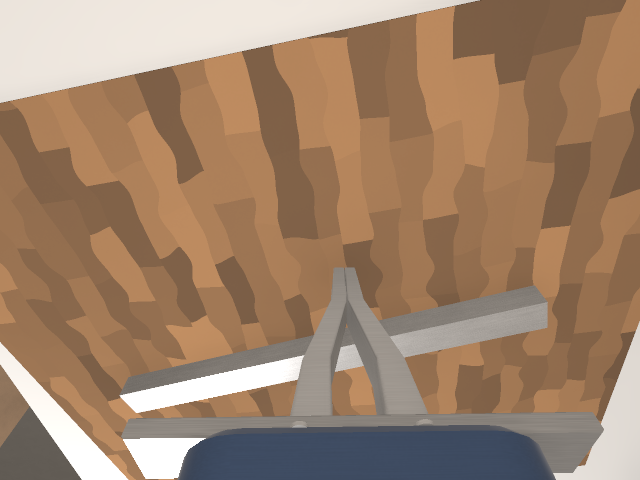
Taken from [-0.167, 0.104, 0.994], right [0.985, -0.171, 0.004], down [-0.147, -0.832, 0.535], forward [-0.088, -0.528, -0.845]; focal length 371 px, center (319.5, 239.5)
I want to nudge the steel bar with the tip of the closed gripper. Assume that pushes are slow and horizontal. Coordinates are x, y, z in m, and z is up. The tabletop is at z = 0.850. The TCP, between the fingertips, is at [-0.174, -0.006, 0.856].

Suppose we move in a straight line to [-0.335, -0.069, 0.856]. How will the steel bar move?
It slides along with almost no turn.

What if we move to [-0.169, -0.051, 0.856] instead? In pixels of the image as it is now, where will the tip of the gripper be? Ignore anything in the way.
[366, 343]

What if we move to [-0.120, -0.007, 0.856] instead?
[460, 265]

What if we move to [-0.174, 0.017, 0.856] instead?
[336, 239]

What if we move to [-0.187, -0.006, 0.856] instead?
[317, 284]
